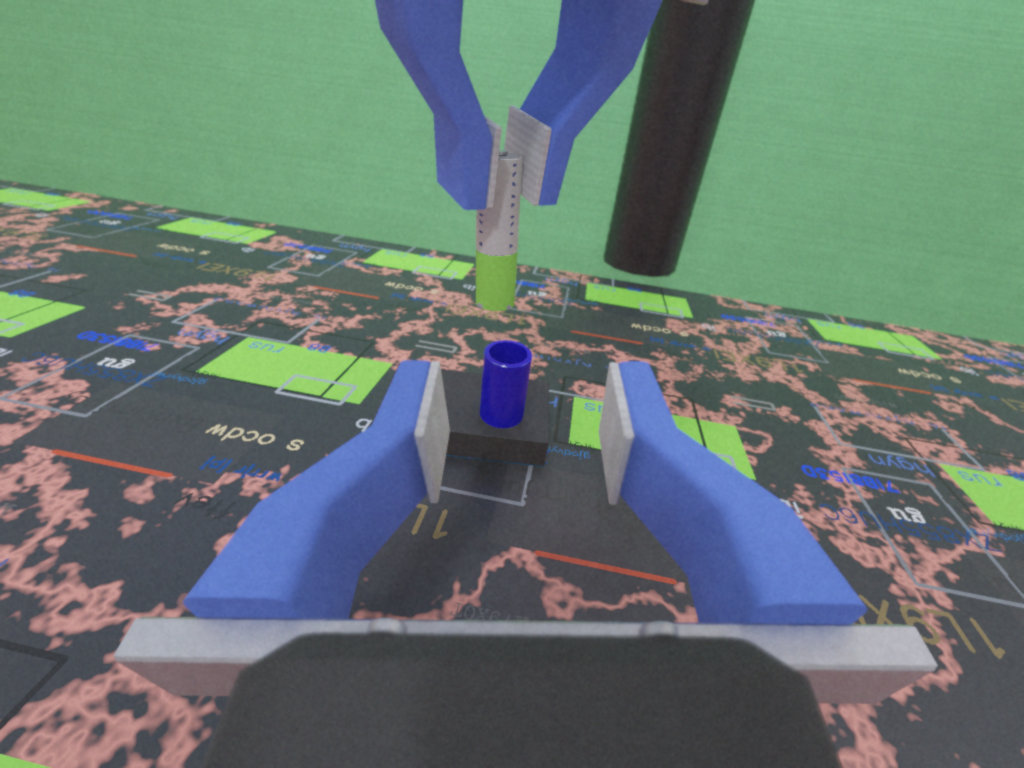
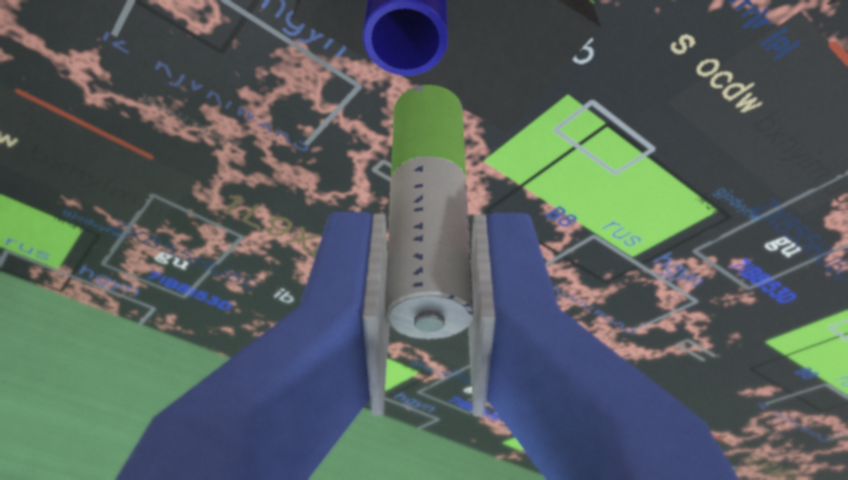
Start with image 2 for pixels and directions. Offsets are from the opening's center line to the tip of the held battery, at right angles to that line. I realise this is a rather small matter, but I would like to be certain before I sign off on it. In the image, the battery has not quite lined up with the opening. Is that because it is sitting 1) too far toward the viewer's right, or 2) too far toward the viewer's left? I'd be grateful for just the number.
1

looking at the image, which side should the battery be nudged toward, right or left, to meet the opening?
left

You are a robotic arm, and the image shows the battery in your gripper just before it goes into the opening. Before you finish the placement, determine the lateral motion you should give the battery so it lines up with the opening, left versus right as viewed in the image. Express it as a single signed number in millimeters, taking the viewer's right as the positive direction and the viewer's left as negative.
-5 mm

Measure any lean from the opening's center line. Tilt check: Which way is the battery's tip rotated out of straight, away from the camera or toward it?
The tip is rotated 5° toward the camera.

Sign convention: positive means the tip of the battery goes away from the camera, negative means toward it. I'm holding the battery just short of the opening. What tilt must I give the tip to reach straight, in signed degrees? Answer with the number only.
5

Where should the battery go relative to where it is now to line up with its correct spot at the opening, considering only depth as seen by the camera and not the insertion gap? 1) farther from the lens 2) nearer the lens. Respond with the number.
2

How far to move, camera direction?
4 mm toward the camera.

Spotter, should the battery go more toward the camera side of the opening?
Yes
